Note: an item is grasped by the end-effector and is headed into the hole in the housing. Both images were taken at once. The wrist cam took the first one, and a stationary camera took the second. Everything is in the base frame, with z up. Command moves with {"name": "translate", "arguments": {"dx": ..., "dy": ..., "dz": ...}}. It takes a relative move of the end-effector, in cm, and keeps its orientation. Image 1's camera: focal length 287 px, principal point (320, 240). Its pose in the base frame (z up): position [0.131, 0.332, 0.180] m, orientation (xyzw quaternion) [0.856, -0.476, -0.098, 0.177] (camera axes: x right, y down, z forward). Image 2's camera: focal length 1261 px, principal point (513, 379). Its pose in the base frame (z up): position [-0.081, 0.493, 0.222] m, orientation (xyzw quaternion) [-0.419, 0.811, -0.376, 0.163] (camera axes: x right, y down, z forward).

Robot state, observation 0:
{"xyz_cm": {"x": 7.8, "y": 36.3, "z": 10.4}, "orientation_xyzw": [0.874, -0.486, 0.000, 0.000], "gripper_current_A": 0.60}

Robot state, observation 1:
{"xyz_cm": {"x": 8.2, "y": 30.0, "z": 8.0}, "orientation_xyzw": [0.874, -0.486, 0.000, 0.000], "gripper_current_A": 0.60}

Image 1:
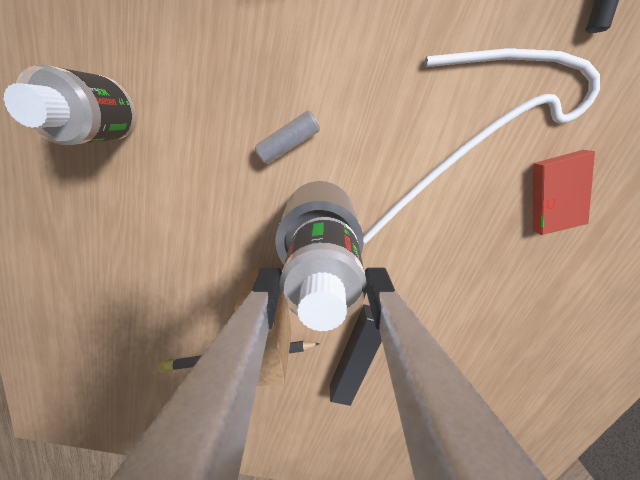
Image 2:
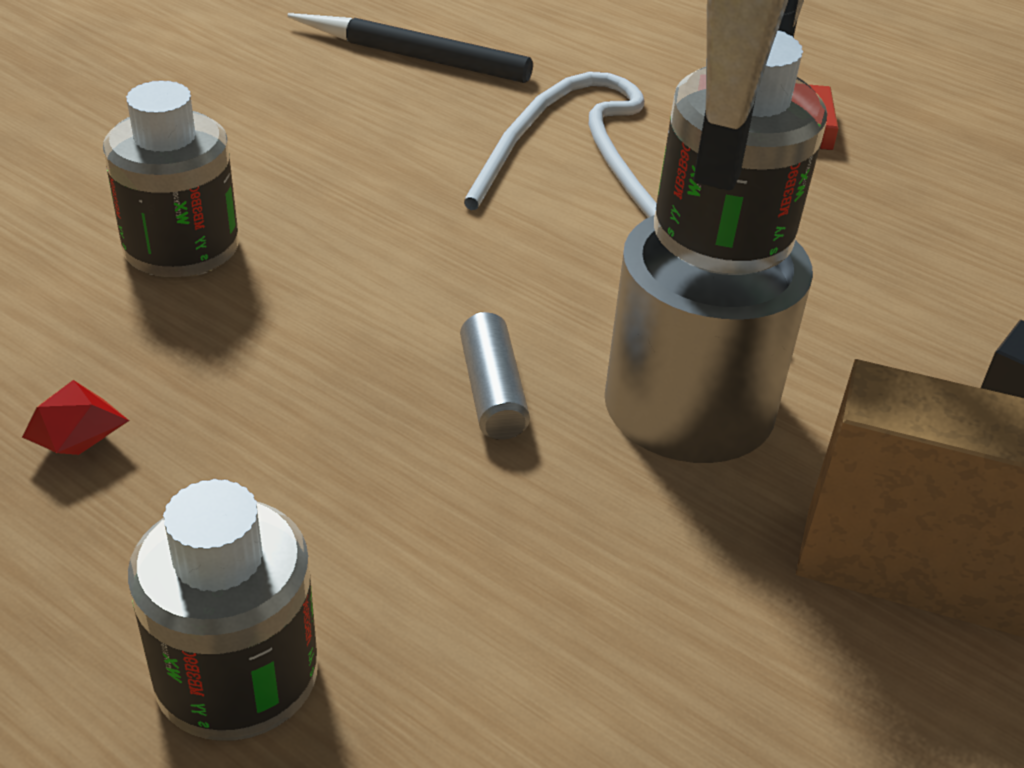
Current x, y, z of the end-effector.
{"x": 8.2, "y": 30.0, "z": 8.0}

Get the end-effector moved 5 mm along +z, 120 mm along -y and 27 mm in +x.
{"name": "translate", "arguments": {"dx": 2.7, "dy": -12.0, "dz": 0.5}}

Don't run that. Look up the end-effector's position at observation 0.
{"x": 7.8, "y": 36.3, "z": 10.4}

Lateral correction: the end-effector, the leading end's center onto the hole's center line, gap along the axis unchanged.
{"name": "translate", "arguments": {"dx": -0.2, "dy": 0.2, "dz": 0.0}}
